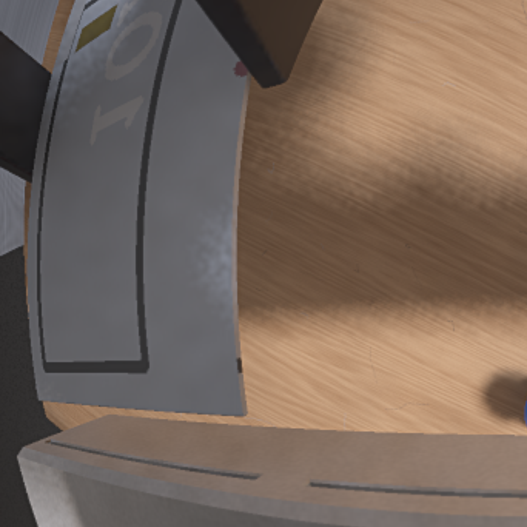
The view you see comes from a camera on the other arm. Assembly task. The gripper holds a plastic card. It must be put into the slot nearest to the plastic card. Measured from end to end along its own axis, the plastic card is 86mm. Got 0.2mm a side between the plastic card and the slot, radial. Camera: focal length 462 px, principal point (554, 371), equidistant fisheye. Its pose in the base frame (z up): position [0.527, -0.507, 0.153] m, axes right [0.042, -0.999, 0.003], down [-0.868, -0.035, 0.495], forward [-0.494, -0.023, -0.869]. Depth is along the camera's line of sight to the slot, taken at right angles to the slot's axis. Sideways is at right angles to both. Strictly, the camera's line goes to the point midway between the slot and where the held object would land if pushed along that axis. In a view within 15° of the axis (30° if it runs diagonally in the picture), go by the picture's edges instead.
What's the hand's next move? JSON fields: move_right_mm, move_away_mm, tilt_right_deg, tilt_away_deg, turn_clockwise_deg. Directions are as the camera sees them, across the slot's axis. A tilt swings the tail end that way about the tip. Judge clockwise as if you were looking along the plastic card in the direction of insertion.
{"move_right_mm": 0.0, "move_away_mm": 0.1, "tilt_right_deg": 0, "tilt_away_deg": 0, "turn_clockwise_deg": 0}
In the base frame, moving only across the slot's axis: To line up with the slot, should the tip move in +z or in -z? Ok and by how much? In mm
0 mm
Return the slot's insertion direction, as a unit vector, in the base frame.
[-0.94, -0.04, 0.33]
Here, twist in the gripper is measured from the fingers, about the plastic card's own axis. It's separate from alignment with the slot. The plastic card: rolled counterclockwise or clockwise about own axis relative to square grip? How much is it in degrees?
0.0 degrees
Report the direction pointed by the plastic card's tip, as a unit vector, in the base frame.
[-0.94, -0.04, 0.33]
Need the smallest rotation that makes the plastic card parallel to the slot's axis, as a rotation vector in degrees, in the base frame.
[0, 0, 0]
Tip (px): (114, 407)
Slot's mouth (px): (123, 456)
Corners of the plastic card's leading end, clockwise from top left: (41, 401), (45, 400), (239, 414), (234, 417)
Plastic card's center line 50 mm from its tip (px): (125, 62)
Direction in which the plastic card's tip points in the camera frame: [0.00, 0.98, 0.18]
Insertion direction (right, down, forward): [0.00, 0.98, 0.18]
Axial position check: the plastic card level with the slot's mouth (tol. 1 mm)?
No
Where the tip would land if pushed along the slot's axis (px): (124, 456)
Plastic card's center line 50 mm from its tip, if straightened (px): (125, 62)
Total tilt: 0.1 degrees
